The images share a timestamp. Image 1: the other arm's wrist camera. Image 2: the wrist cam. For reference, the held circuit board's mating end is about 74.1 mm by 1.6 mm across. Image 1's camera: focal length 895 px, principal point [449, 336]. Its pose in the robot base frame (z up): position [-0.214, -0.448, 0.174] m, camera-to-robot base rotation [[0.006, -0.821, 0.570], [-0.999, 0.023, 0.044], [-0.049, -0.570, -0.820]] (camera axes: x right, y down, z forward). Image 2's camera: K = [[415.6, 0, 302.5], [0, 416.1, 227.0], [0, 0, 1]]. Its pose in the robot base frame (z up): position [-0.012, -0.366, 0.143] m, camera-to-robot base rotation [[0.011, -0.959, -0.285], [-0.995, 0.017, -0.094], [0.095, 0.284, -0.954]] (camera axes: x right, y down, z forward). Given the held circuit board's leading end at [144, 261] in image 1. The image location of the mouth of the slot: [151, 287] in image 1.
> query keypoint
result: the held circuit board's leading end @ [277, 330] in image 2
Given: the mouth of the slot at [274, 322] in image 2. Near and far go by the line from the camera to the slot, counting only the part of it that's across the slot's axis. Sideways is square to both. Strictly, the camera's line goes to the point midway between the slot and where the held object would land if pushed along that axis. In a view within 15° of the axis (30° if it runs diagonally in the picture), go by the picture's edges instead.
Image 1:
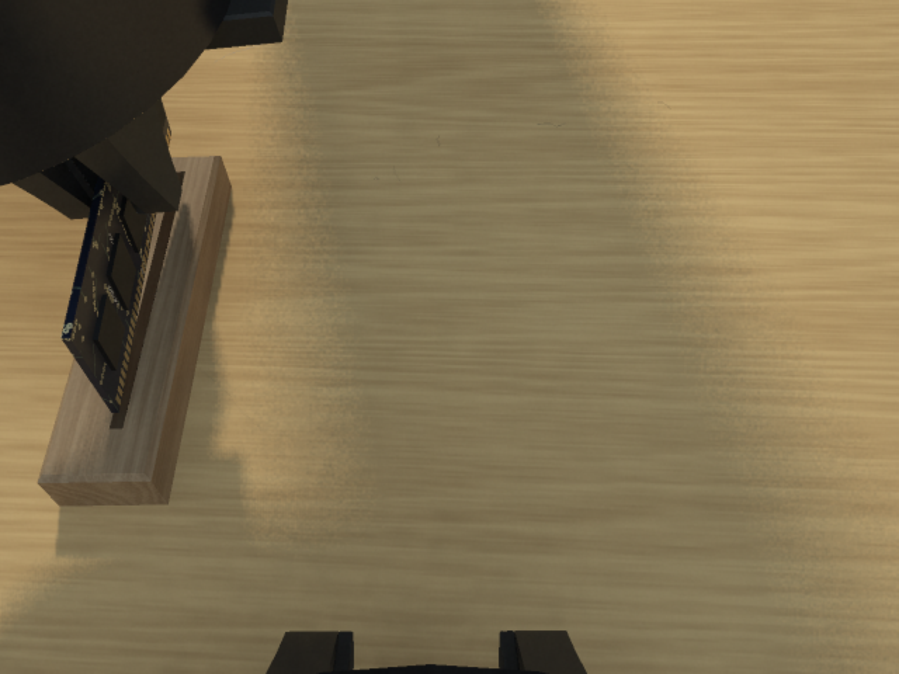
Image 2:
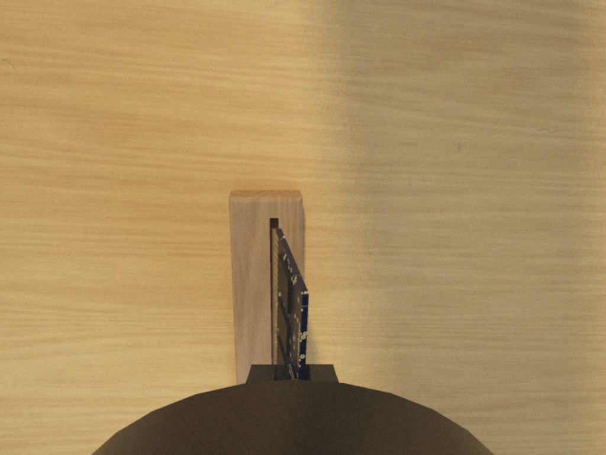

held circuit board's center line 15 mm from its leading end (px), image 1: [128, 224]
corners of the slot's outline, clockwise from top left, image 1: [174, 172], [185, 172], [123, 427], [109, 427]
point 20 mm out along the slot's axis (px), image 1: [121, 229]
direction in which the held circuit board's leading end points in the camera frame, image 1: [-0.08, 0.45, 0.89]
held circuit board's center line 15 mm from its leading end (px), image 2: [285, 361]
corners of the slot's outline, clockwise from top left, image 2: [269, 219], [278, 218], [279, 411], [271, 412]
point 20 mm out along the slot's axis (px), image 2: [277, 355]
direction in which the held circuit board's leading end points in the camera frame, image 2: [-0.22, -0.41, 0.88]
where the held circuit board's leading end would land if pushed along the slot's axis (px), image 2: [276, 318]
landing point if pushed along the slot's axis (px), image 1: [154, 282]
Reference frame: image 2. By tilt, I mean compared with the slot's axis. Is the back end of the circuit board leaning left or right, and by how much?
Right, 7°
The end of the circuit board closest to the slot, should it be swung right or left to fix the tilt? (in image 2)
It should be swung right.
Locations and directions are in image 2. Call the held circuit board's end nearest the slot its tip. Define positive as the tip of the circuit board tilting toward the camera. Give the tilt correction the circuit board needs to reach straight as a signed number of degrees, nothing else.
-8
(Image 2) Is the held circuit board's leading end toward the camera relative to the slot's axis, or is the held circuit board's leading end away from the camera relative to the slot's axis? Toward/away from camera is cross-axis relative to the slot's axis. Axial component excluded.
toward
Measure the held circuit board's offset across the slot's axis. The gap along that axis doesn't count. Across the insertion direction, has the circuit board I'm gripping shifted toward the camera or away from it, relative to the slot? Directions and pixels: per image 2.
It has shifted toward the camera.
